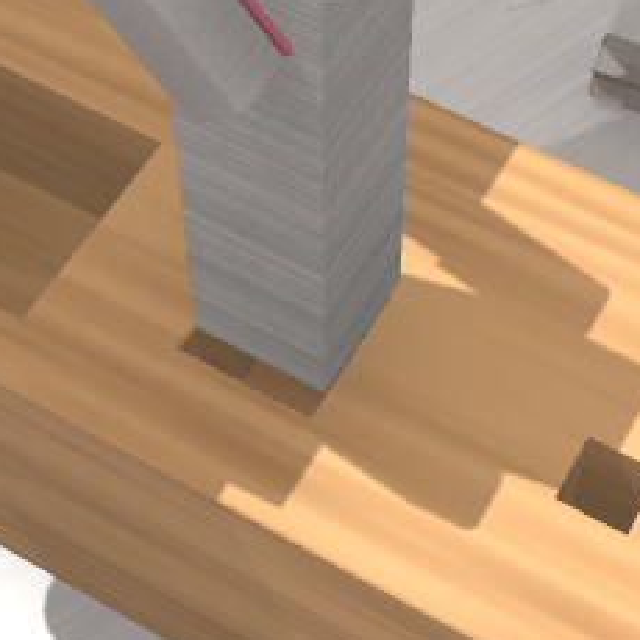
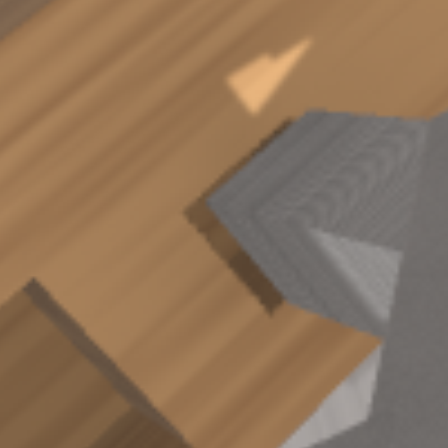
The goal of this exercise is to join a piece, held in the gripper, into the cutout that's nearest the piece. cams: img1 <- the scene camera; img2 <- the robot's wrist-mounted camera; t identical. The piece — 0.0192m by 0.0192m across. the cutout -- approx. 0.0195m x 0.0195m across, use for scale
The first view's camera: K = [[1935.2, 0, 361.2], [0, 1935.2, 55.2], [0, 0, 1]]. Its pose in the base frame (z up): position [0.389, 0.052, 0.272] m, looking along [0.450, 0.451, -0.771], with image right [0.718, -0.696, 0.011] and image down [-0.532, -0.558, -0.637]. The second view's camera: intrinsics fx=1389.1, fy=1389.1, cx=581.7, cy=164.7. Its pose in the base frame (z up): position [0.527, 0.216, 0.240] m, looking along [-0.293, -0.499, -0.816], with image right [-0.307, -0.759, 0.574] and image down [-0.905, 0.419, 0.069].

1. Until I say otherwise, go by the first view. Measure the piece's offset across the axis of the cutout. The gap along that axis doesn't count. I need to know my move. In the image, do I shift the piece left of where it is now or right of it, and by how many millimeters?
Left of it, 1.9 mm

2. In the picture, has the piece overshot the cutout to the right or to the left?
It has overshot to the right.

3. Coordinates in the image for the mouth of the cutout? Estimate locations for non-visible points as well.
(283, 322)

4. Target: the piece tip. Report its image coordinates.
(298, 304)

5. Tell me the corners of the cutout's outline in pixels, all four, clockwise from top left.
(259, 237), (385, 299), (310, 413), (179, 346)

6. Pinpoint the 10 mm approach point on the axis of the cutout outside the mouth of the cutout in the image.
(282, 280)

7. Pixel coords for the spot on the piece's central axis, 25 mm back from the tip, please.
(294, 190)

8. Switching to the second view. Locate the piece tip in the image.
(298, 206)

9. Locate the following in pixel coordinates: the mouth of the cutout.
(281, 216)

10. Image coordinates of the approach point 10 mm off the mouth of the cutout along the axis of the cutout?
(310, 224)

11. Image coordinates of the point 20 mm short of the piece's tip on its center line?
(362, 221)

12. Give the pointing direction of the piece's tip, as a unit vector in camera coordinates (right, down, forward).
[-0.57, -0.07, 0.82]

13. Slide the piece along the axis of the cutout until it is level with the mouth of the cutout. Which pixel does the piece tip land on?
(285, 203)

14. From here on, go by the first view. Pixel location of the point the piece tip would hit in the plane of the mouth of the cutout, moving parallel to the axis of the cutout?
(298, 322)
